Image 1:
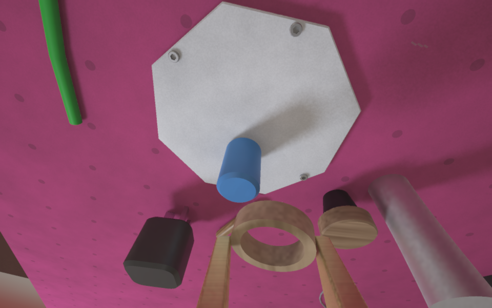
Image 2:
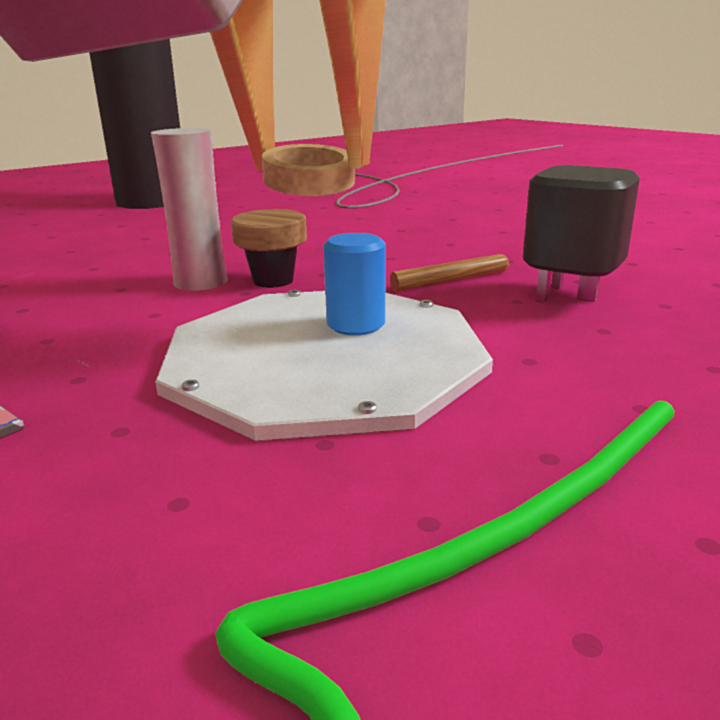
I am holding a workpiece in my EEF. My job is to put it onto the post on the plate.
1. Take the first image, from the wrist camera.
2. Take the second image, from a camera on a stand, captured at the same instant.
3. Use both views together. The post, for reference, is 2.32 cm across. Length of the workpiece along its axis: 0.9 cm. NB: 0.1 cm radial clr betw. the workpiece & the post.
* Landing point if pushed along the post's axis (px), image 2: x=311, y=234
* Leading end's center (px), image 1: x=273, y=227

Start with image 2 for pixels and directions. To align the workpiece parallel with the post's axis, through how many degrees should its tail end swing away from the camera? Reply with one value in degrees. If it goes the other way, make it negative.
7

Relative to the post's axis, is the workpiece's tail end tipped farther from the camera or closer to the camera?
Closer

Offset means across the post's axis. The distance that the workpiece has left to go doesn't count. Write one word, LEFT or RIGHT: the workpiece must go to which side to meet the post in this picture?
RIGHT

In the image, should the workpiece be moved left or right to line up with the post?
Right
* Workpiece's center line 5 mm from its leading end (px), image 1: x=272, y=238
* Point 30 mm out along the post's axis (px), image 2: x=352, y=155
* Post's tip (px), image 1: x=237, y=190
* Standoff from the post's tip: 19.9 mm
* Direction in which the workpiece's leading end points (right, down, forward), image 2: [-0.04, 0.84, 0.53]
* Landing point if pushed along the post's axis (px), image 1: x=272, y=192
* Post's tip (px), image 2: x=354, y=239

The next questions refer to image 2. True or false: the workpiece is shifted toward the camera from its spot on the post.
False
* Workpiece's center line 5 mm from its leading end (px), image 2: x=309, y=167
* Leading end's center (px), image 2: x=309, y=181
